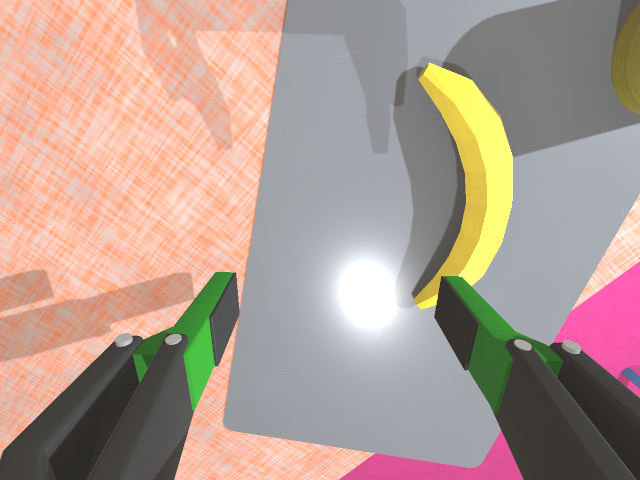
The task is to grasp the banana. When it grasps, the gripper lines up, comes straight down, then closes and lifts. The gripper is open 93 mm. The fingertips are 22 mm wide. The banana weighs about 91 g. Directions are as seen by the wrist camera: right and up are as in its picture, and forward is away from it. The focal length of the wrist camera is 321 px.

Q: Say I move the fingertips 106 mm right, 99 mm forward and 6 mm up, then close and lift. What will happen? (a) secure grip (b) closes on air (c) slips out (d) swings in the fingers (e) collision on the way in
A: a

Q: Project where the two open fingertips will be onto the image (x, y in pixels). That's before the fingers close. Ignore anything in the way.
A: (407, 264) and (527, 266)

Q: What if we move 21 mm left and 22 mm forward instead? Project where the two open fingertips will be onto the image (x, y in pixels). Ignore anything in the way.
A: (209, 286) and (383, 289)

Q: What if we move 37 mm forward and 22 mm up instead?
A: (254, 244) and (414, 247)

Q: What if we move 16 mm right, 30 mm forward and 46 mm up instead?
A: (280, 202) and (445, 205)
